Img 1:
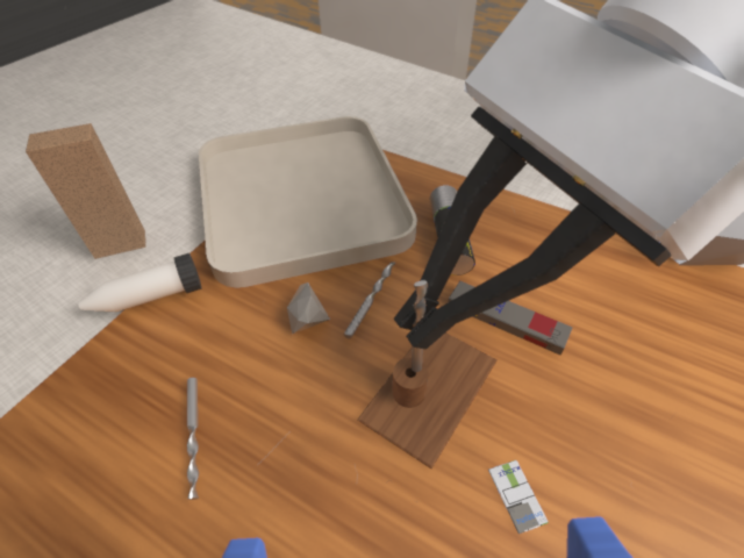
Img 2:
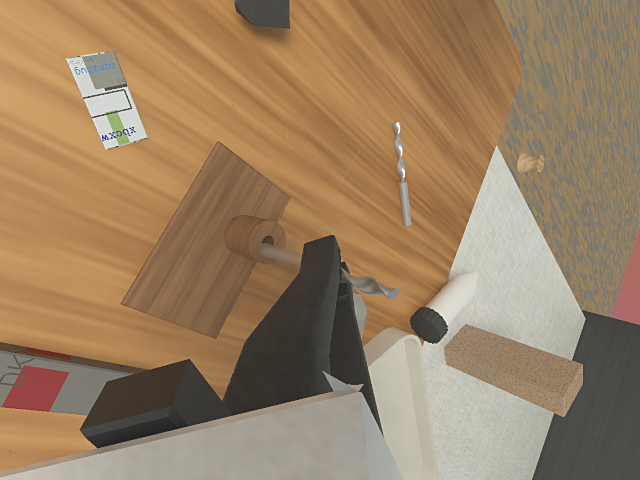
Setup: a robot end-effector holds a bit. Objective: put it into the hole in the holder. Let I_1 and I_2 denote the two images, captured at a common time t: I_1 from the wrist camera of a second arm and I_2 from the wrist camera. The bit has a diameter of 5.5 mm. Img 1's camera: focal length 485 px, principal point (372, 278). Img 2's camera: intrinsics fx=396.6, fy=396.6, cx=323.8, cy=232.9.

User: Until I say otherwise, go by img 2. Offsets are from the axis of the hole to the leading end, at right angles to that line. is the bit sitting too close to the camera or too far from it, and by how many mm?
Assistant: too close to the camera, 2.0 mm

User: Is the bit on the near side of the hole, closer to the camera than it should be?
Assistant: Yes

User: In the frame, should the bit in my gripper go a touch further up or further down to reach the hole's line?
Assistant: up

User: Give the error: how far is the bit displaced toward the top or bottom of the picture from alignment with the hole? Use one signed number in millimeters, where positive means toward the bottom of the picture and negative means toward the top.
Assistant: +3.1 mm

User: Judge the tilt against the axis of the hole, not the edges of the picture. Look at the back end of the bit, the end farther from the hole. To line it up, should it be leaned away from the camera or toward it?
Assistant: Toward it

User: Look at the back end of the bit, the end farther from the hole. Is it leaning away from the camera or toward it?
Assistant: Away
